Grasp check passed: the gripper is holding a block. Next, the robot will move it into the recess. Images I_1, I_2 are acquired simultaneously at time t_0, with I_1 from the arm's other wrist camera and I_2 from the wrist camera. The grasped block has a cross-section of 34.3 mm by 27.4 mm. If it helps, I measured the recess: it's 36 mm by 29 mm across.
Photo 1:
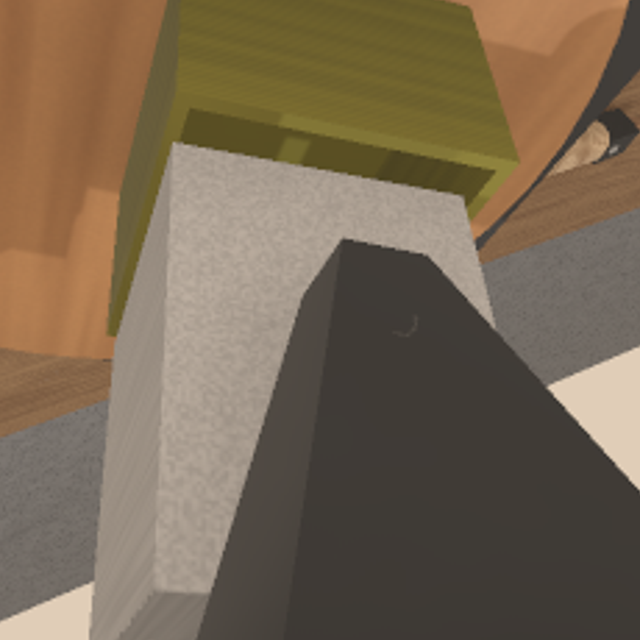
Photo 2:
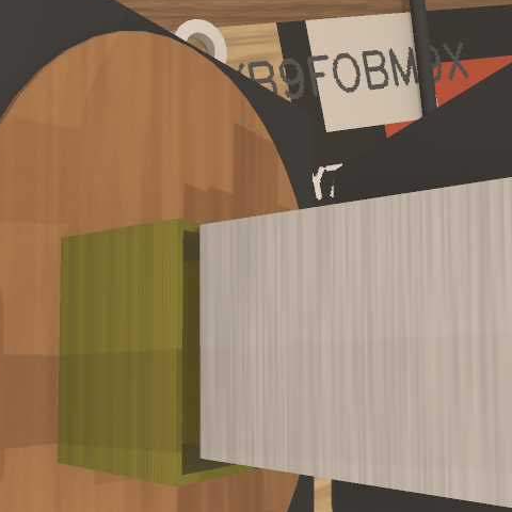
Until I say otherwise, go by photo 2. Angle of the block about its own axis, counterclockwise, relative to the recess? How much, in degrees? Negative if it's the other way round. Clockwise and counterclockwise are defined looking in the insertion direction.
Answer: +1

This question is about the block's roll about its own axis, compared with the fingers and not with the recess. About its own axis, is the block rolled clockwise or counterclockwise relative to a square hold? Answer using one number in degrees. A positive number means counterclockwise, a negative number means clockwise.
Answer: +2

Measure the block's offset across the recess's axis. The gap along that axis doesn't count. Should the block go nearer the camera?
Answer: Yes

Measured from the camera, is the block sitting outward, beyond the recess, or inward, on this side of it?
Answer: Outward

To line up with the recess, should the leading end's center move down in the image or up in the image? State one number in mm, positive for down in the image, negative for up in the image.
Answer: +1.7

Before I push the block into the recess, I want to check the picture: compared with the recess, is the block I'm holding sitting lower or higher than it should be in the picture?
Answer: higher
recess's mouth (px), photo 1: (281, 262)
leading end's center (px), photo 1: (264, 280)
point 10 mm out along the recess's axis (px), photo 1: (286, 341)
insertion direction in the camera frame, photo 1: [0.01, -0.82, 0.57]
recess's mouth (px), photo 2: (233, 352)
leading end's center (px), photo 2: (246, 341)
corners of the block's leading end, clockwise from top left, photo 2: (199, 224), (285, 245), (286, 441), (199, 458)
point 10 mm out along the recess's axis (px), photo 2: (296, 353)
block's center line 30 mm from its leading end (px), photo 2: (472, 342)
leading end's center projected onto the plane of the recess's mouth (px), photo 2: (238, 341)
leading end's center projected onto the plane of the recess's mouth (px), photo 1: (263, 269)
